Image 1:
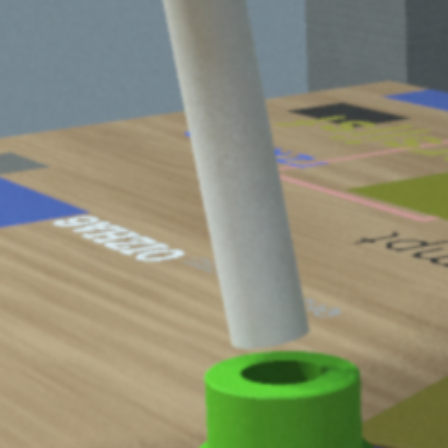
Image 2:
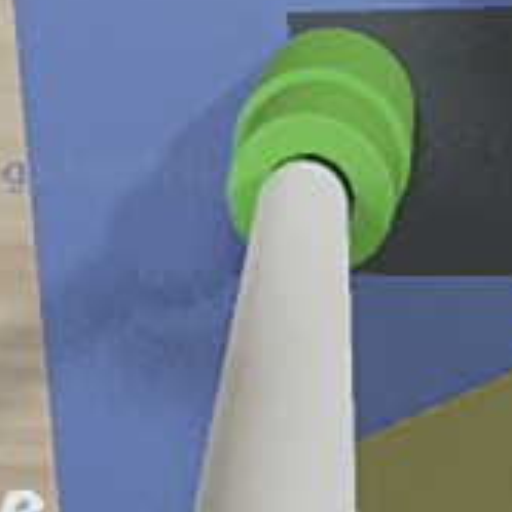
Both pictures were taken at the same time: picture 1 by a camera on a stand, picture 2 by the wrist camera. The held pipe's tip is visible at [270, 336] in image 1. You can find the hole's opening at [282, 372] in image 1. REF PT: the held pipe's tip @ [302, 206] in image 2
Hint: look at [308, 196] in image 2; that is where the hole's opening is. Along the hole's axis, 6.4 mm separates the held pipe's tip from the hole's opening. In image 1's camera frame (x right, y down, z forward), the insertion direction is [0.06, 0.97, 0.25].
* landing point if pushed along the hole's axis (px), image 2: [308, 184]
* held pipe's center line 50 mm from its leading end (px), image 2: [283, 417]
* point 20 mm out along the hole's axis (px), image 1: [277, 254]
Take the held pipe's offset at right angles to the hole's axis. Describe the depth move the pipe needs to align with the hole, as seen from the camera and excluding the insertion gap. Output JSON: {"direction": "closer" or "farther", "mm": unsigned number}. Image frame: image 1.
{"direction": "farther", "mm": 0.9}
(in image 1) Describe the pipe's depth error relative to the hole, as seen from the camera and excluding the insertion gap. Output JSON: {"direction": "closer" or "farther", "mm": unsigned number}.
{"direction": "closer", "mm": 0.9}
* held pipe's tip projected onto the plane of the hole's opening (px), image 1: [272, 374]
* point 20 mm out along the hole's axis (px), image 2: [288, 272]
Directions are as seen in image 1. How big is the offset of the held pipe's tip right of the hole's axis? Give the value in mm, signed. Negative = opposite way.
-1.6
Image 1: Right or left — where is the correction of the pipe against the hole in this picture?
Right
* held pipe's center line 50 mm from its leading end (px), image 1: [211, 35]
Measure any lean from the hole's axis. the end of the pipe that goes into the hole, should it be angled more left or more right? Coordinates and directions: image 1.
left
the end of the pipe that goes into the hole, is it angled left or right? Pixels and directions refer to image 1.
right
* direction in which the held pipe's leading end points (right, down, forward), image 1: [0.21, 0.96, 0.19]
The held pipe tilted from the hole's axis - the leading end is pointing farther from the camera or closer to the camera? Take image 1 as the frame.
closer
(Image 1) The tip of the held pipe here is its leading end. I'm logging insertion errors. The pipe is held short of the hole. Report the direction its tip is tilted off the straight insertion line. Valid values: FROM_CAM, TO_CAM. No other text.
TO_CAM
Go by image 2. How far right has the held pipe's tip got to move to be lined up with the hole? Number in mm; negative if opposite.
0.5
